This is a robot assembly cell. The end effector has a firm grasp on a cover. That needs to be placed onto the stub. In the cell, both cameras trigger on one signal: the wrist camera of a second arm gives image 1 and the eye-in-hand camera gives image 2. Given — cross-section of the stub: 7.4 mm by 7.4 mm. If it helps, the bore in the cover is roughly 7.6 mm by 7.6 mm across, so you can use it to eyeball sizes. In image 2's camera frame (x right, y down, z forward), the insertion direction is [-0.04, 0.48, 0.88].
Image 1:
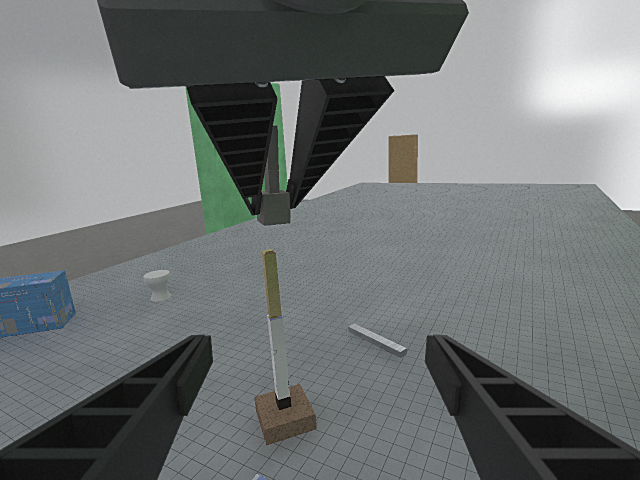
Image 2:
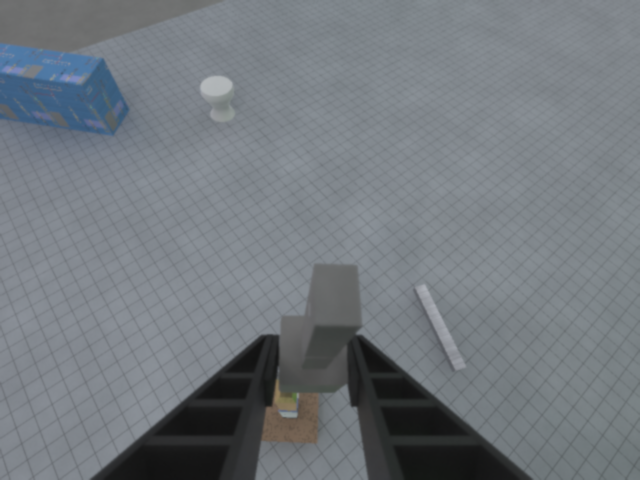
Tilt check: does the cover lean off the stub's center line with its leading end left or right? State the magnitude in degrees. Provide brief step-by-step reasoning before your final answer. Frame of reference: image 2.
Leading end at (307, 362)
50 mm back along its center line: (330, 310)
If it were straight, that would be at (316, 310)
The difference has a component of 13.2 px right
At about 5.61 px/mm, that's 13.2 / 5.61 = 2.4 mm
Its back end leans asin(2.4 / 50) = 3° that way, so its leading end points left
Answer: 3° left

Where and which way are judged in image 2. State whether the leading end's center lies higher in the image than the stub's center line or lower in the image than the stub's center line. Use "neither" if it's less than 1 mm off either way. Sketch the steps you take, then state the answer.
Leading end at (307, 362), stub at (286, 390)
Gap along the axis ≈ 15.8 mm
Pushed straight on, it lands at (306, 370)
Its miss has a component of 20.4 px up in the image
Scale that way ≈ 3.09 px/mm
Offset = 20.4 / 3.09 = 6.6 mm
Answer: higher
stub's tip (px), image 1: (268, 250)
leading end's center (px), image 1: (273, 222)
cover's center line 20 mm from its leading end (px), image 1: (272, 190)
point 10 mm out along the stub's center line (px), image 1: (266, 234)
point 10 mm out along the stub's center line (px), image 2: (285, 387)
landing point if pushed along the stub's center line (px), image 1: (275, 246)

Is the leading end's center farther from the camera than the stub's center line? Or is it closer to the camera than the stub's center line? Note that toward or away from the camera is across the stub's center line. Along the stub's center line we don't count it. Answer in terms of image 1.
farther

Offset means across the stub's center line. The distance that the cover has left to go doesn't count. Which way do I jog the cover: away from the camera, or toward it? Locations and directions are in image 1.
toward
